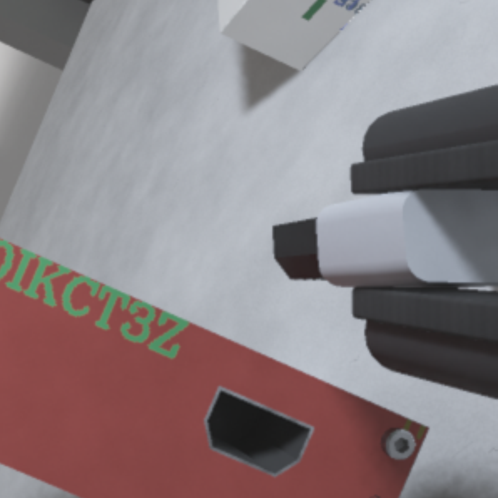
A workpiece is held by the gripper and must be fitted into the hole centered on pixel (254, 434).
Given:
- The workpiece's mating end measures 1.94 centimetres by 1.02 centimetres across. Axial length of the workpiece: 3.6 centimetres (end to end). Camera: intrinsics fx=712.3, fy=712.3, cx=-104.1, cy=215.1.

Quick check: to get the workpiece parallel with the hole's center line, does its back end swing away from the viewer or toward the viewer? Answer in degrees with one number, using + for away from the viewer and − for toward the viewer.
+3

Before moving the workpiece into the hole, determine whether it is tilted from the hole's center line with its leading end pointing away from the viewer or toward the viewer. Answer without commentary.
away

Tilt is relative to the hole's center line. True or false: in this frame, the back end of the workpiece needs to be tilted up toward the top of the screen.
False

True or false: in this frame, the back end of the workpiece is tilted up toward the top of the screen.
True

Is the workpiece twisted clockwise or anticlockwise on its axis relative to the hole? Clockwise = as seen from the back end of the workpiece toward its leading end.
anticlockwise
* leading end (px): [323, 253]
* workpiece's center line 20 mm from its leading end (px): [402, 244]
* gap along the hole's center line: 6.4 mm
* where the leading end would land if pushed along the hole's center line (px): [302, 250]
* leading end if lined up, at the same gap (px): [273, 445]
